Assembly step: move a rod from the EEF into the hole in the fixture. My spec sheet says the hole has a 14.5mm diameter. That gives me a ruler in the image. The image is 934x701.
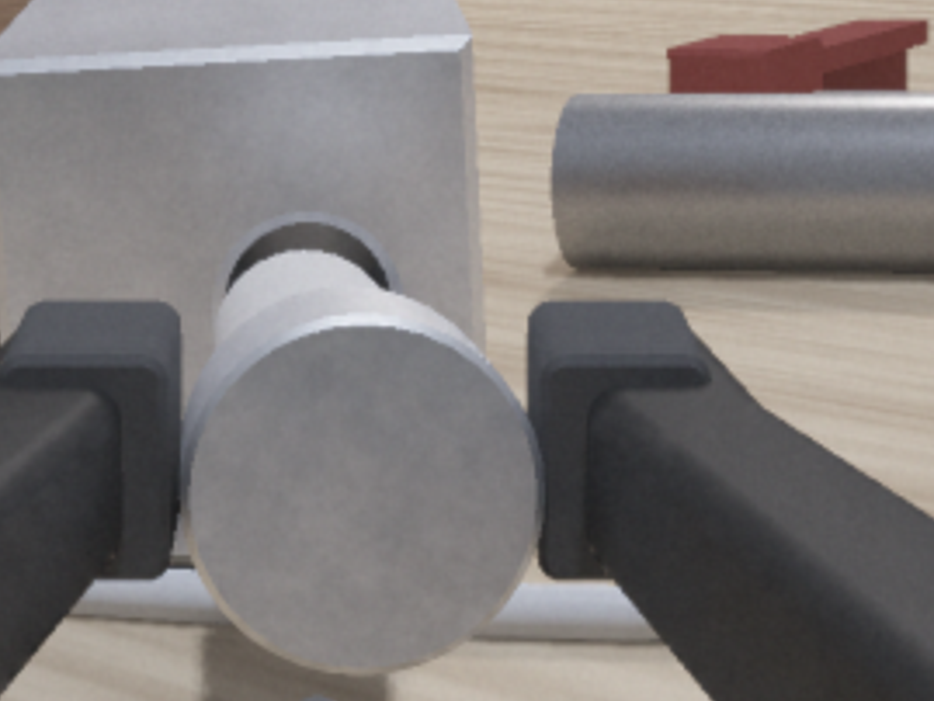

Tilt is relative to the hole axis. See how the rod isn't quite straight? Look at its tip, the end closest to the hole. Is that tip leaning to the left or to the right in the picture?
Left
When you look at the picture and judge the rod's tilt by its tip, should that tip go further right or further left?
The tip should go further right.
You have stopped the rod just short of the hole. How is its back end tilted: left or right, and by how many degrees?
Right, 2°
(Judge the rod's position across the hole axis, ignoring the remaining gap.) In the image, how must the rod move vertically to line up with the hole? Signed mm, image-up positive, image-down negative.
-2.7 mm
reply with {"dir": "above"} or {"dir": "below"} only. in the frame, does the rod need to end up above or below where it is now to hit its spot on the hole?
{"dir": "below"}
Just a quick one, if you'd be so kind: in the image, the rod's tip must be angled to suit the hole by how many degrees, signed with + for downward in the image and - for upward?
-5°
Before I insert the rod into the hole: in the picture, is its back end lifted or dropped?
Lifted
